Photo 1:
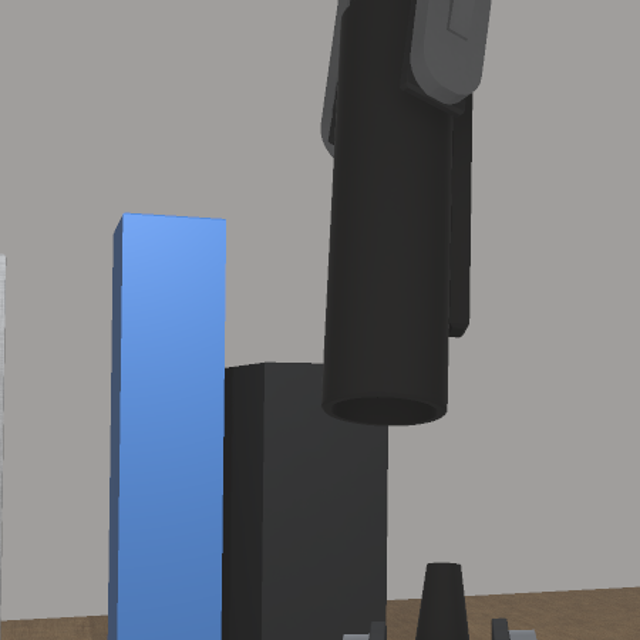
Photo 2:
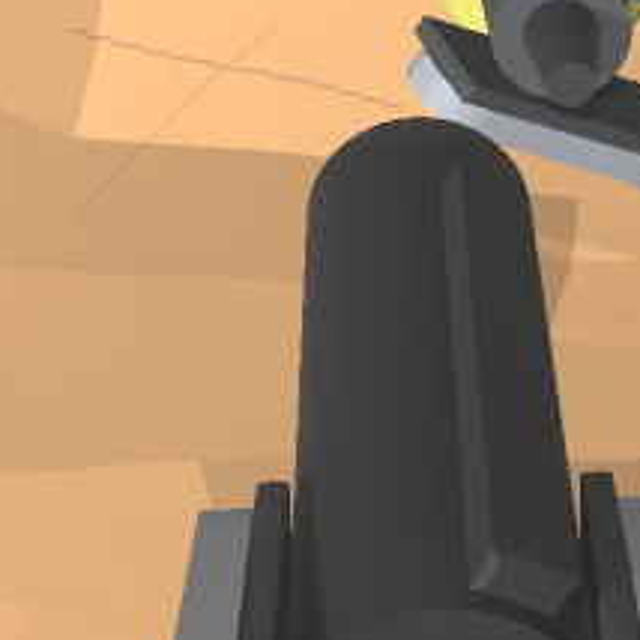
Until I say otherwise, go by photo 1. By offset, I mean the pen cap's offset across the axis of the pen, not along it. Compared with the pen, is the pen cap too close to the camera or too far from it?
Too far
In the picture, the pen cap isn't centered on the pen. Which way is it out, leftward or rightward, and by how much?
Leftward, 7.2 mm
